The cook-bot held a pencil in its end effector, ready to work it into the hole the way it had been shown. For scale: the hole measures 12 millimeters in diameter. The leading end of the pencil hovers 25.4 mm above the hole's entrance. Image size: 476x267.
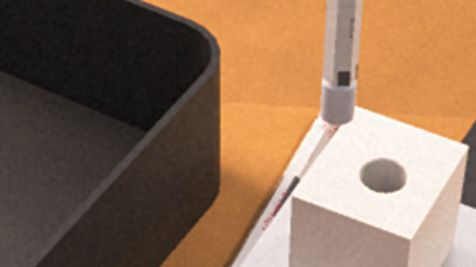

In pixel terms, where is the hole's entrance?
x=383, y=175

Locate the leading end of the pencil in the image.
x=337, y=118

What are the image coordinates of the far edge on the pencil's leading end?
x=337, y=111

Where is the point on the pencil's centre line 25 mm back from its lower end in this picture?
x=343, y=25

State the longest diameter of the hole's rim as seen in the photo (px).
48 px

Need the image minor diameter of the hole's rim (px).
33 px

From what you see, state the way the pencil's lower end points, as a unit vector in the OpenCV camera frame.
[-0.05, 0.75, 0.66]

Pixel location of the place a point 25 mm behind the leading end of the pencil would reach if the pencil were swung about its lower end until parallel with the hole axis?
x=343, y=34

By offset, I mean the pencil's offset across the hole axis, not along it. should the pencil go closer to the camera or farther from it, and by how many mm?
farther from the camera, 8.9 mm

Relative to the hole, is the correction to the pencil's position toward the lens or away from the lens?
Away from the lens

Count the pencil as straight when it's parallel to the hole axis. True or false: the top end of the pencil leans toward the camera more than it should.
False

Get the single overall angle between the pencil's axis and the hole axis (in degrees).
7.6°
